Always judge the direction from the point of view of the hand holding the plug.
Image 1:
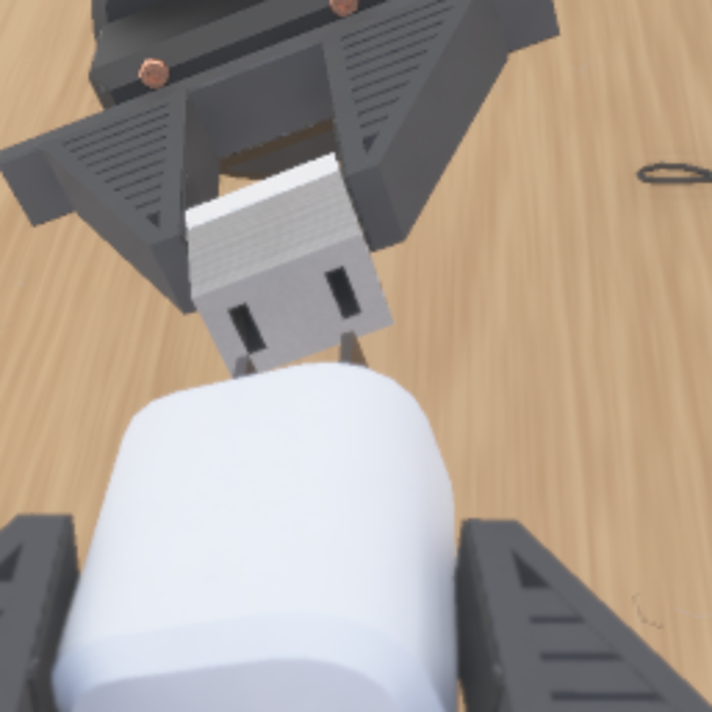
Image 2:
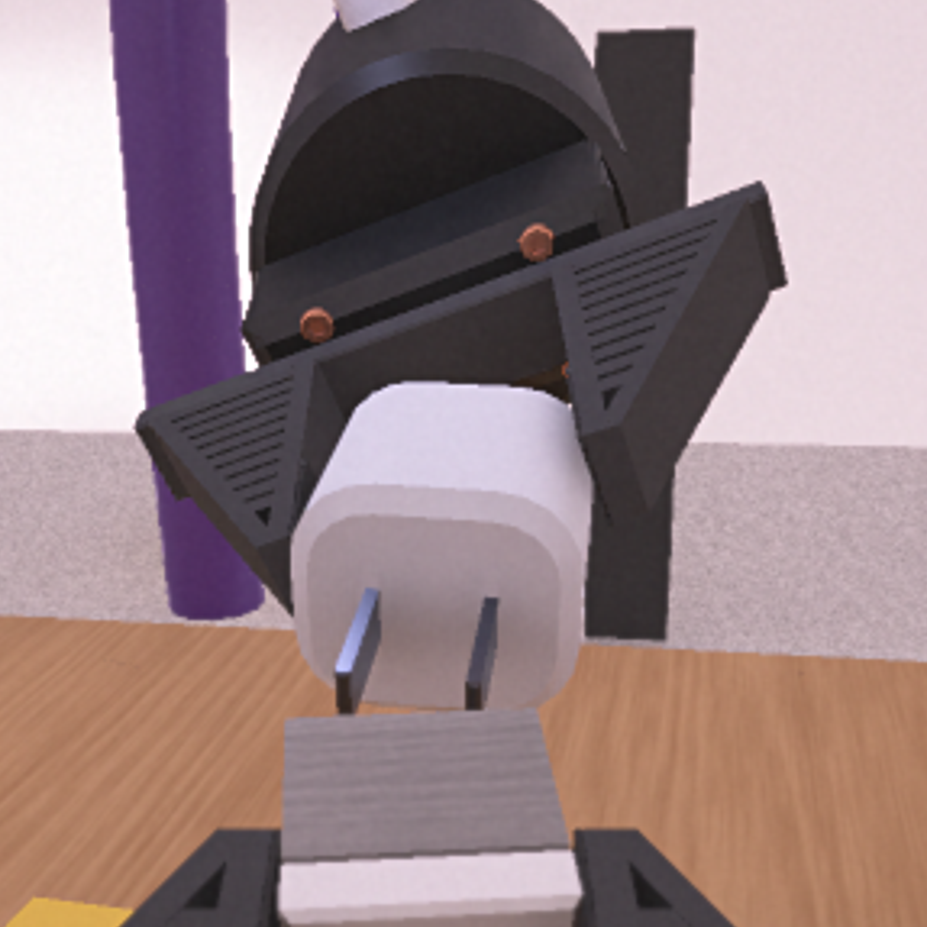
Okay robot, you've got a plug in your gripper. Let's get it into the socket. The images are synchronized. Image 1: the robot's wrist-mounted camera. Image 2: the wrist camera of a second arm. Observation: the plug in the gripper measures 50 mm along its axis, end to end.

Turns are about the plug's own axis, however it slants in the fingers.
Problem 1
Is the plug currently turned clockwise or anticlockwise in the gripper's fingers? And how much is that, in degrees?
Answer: anticlockwise, 21.2 deg
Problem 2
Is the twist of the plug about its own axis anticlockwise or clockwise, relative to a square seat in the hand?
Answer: anticlockwise
